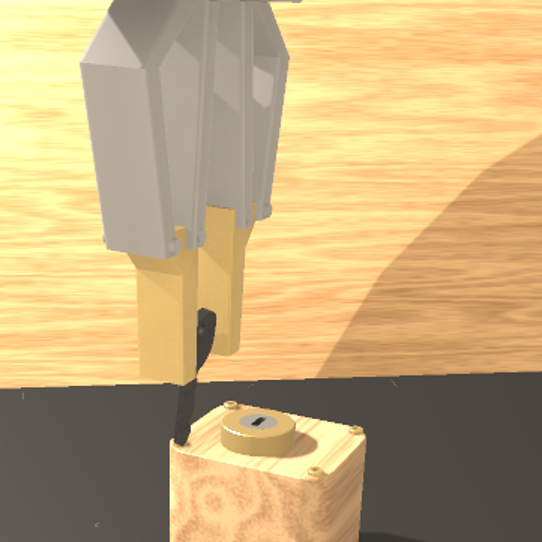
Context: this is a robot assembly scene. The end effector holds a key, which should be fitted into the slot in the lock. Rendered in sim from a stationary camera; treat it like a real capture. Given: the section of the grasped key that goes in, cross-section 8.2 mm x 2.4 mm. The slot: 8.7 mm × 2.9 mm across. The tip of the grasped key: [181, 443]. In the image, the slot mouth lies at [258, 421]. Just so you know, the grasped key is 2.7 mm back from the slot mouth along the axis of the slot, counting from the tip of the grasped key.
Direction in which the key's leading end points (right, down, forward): [-0.19, 0.77, 0.61]
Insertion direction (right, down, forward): [-0.06, 0.93, 0.37]
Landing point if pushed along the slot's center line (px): [181, 450]
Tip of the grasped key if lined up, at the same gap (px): [258, 415]
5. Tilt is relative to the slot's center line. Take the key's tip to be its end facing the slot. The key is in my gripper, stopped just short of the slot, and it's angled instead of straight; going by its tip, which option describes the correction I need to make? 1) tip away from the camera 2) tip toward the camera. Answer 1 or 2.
2
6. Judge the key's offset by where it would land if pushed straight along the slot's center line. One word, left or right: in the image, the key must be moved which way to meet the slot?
right
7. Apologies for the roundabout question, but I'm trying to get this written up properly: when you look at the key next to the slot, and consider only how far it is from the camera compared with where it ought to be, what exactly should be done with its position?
Move it farther from the camera
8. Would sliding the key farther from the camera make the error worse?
No
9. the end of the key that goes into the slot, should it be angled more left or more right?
right
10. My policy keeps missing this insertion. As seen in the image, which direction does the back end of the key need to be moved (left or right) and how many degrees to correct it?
Left, 6 degrees
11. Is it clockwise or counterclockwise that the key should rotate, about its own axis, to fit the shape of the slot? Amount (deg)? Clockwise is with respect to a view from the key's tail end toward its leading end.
Unclear from this view: probably between 14° clockwise and 15° counterclockwise. I'd look again from closer, or from another side.
